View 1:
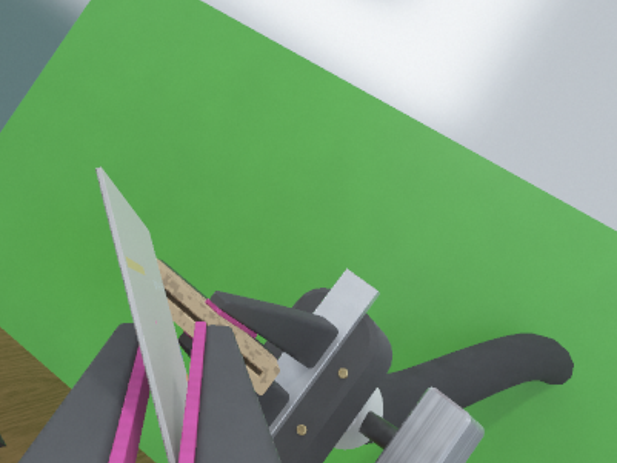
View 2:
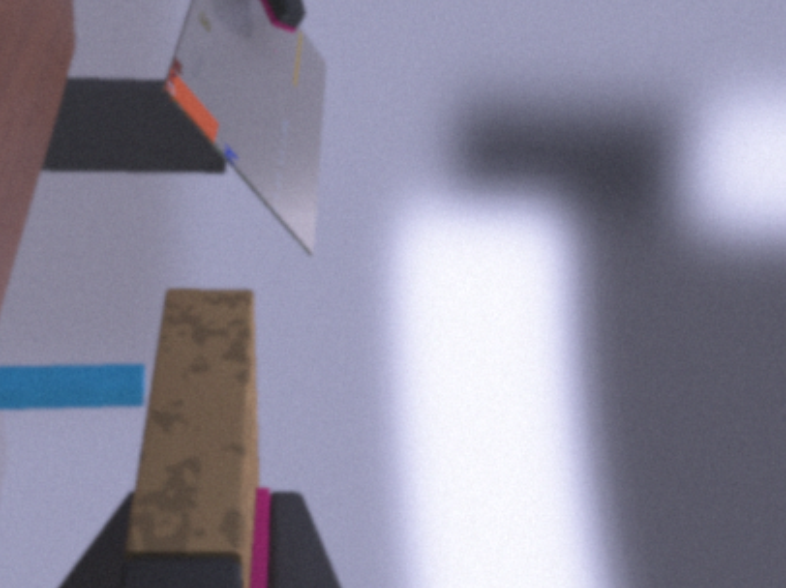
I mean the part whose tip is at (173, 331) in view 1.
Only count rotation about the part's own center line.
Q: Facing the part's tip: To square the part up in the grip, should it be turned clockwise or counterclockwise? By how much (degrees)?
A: counterclockwise, 18°
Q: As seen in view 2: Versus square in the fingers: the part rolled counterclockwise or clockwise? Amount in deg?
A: clockwise, 18°
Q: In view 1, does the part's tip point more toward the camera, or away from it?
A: away
